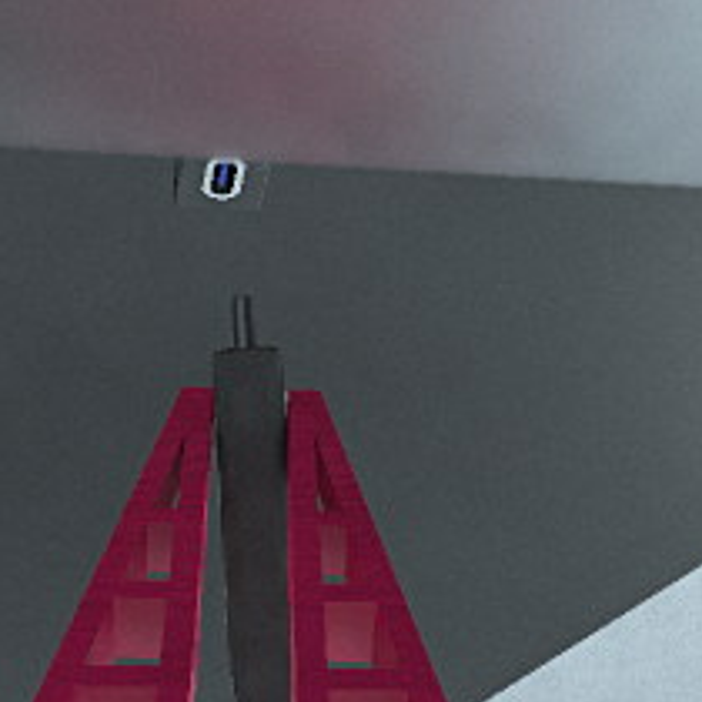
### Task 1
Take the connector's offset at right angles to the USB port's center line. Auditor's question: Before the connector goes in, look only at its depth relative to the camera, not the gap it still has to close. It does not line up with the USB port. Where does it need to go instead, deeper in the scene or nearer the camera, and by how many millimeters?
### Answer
Deeper in the scene, 12 mm
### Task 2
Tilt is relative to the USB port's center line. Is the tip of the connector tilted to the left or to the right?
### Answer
The tip is tilted to the left.
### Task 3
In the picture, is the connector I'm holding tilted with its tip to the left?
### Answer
Yes
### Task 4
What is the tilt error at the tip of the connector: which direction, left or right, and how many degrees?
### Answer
Left, 4°
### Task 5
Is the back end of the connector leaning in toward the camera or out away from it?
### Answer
away
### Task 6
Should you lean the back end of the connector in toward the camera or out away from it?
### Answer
toward
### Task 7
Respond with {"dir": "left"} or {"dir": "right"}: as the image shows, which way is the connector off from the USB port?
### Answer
{"dir": "right"}
